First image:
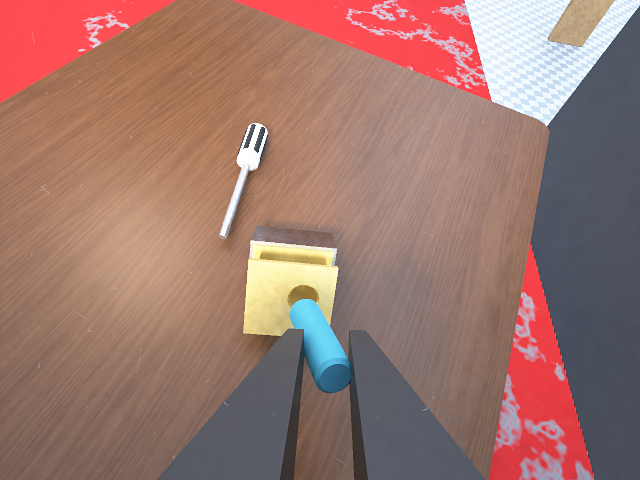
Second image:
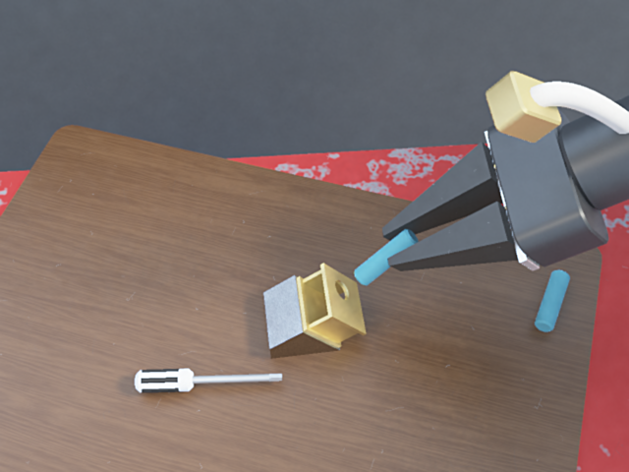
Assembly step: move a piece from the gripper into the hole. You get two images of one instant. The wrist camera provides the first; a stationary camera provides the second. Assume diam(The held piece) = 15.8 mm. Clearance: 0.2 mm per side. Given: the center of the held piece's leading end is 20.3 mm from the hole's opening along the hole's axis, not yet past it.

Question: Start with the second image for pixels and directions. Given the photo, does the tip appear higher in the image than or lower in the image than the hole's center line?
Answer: Higher
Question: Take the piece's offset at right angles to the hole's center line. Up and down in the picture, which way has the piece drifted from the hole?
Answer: Up
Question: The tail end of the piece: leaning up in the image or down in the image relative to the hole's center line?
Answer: Up
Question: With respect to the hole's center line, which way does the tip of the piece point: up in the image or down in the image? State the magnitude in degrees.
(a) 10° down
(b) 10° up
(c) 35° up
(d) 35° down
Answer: a
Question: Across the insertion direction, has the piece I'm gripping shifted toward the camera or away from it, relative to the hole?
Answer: It has shifted toward the camera.
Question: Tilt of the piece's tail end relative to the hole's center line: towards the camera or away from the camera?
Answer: Away
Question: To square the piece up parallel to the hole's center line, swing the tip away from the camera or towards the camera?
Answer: Away
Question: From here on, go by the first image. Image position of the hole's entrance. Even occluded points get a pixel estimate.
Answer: [303, 299]
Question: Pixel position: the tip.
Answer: [304, 311]
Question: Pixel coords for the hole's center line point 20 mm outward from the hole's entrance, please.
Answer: [304, 316]
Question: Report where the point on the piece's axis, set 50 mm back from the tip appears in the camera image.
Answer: [330, 367]
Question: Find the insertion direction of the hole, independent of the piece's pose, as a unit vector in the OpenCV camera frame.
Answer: [-0.06, -0.30, 0.95]
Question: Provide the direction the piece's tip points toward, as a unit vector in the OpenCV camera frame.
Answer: [-0.25, -0.28, 0.93]
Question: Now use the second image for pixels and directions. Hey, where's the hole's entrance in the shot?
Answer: [342, 290]
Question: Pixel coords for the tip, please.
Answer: [359, 278]
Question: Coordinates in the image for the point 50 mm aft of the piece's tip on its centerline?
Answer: [406, 241]
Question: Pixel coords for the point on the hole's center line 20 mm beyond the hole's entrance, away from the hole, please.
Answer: [361, 279]
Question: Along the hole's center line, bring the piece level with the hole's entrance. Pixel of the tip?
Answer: [339, 289]
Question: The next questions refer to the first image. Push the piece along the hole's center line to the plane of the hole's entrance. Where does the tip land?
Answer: [303, 294]
